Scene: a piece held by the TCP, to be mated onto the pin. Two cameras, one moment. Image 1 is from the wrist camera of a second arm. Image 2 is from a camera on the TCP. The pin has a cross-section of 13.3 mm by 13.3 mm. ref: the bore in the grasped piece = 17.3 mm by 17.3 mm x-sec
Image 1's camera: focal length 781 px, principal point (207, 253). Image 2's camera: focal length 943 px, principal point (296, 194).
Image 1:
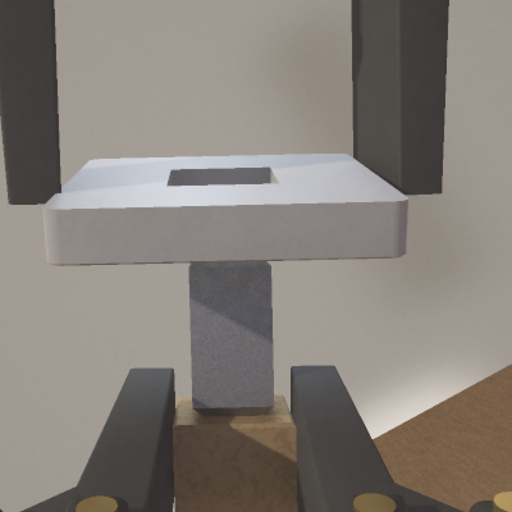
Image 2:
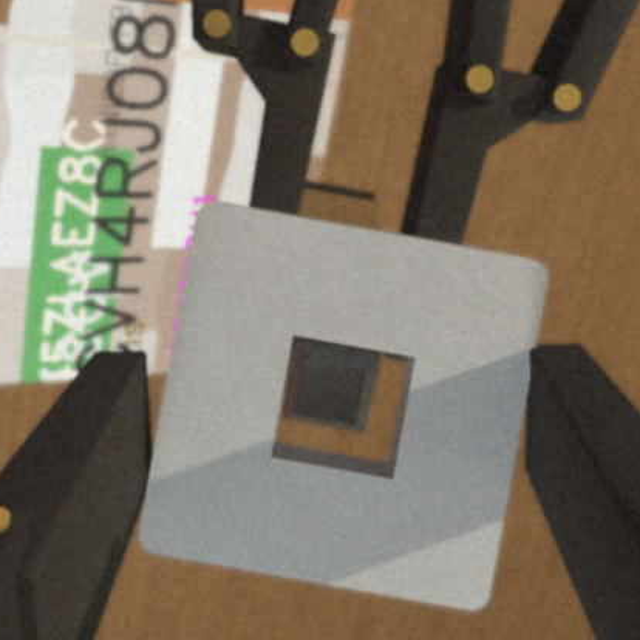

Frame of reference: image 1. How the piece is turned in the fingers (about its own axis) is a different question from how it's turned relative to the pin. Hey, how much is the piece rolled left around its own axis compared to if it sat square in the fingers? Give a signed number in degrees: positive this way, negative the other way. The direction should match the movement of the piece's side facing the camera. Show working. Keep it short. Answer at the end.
Across its leading end, its midline runs from (73, 226) to (371, 219)
Square in the fingers, that would run from (71, 233) to (362, 213)
So it's rolled about 12° left
So: 12
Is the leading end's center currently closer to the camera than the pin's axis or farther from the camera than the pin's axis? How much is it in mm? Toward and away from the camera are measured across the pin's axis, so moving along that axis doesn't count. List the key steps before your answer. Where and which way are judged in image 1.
Image 1: leading end at (222, 223), pin at (228, 252)
Image 2: leading end at (340, 394), pin at (331, 392)
Let g be the gap along the axis, d the offset away from image 1's camera, and s the offset to the right in image 1
s ≈ -0.9 mm
In image 1 it looks 4.8 mm out along the axis: 1.0 g + 0.06 d = 4.8
In image 2 it looks 0.3 mm out along the axis: 0.4 g + 0.89 d - 0.19 s = 0.3
Solving: g = 4.9 mm, d = -2.1 mm
So: 2.1 mm closer
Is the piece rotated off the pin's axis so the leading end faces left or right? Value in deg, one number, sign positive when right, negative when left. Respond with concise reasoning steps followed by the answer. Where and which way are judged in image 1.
Leading end at (222, 223)
10 mm back along its center line: (221, 163)
If it were straight, that would be at (221, 162)
The difference has a component of 0.4 px right
At about 6.09 px/mm, that's 0.4 / 6.09 = 0.1 mm
Its back end leans asin(0.1 / 10) = 1° that way, so its leading end points left
So: -1
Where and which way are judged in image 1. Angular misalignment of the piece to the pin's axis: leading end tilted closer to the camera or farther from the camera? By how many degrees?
11° farther
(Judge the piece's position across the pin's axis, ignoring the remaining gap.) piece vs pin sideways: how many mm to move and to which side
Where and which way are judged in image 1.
0.9 mm, right
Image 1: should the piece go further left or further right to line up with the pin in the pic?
further right
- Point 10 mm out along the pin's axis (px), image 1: (227, 193)
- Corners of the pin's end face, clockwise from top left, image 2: (306, 358), (367, 369), (355, 425), (295, 414)
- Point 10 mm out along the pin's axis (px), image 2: (331, 421)
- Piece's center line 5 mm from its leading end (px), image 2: (342, 402)
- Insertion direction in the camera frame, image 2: [0.03, -0.21, 0.98]
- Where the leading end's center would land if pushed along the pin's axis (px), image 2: (340, 380)
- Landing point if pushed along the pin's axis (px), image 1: (223, 253)
